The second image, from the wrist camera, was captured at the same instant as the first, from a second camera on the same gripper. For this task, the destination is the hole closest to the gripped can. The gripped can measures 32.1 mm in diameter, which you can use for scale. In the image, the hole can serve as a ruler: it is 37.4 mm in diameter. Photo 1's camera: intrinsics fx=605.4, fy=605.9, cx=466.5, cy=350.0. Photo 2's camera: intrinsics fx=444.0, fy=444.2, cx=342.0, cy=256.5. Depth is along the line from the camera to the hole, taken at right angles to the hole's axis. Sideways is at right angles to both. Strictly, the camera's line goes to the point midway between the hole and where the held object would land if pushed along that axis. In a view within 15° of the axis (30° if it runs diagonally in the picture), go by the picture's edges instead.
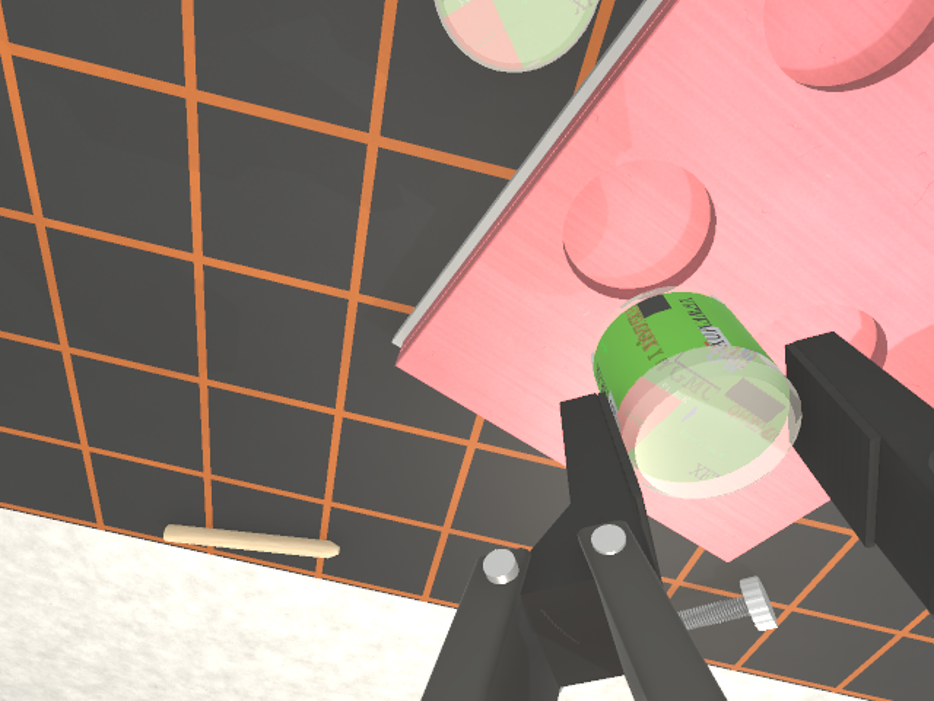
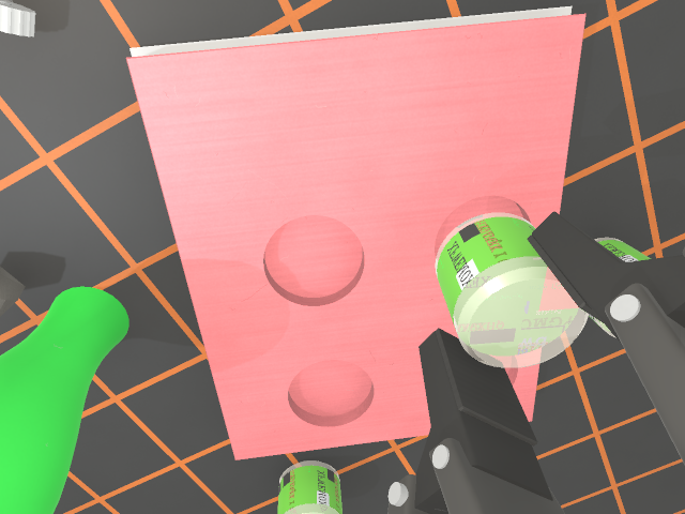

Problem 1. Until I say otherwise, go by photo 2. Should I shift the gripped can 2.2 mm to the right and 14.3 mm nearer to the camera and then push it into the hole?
Not yet. That move goes the wrong way. Tilt the gripped can's back end 7 deg to the right, pivoting on its leading end. Shift the gripped can 2.2 mm to the right and 14.3 mm further from the camera. Then slide it straight in.
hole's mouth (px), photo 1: [637, 234]
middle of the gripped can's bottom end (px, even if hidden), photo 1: [661, 347]
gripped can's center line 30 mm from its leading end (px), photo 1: [709, 433]
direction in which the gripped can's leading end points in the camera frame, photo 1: [-0.02, -0.52, 0.85]
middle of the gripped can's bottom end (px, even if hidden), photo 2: [486, 257]
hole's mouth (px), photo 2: [483, 243]
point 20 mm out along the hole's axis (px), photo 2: [505, 267]
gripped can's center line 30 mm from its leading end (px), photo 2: [522, 320]
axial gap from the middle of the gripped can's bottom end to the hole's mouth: 29.6 mm
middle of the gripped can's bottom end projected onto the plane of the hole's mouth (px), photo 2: [456, 222]
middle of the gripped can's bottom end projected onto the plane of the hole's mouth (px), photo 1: [642, 285]
